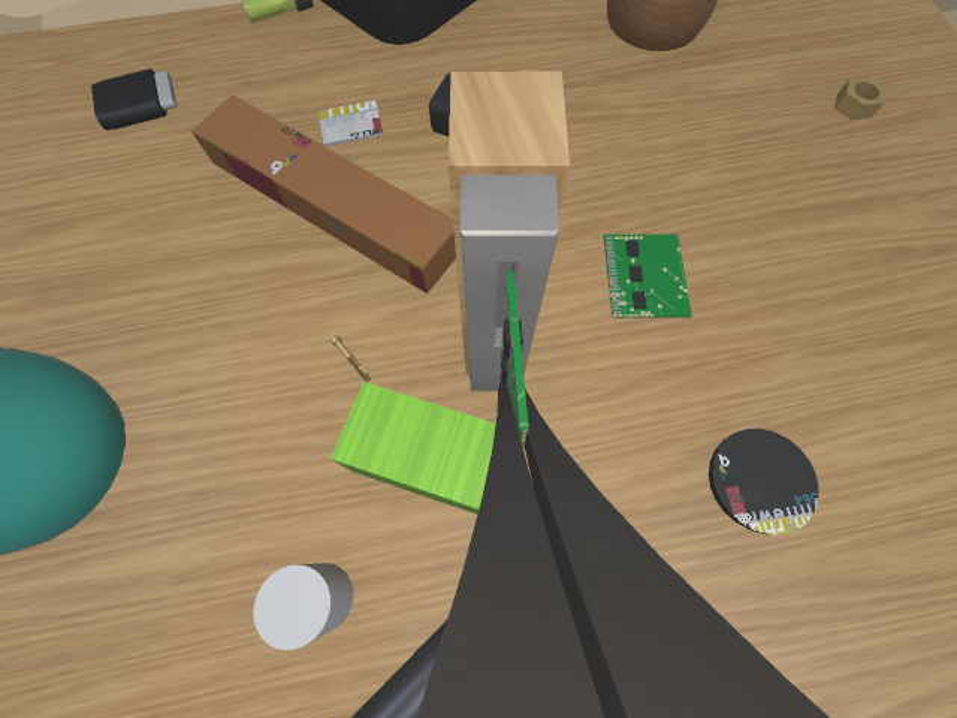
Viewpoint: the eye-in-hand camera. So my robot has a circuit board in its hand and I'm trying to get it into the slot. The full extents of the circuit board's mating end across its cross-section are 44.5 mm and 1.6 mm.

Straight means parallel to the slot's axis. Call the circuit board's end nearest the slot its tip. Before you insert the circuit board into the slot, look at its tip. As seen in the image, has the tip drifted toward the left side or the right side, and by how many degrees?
The left side, 3 degrees

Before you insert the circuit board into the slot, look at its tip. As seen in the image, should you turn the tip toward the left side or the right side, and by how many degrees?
The right side, 3 degrees

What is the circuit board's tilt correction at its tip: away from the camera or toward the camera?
The tip needs 5° toward the camera.

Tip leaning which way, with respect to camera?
Away from the camera.
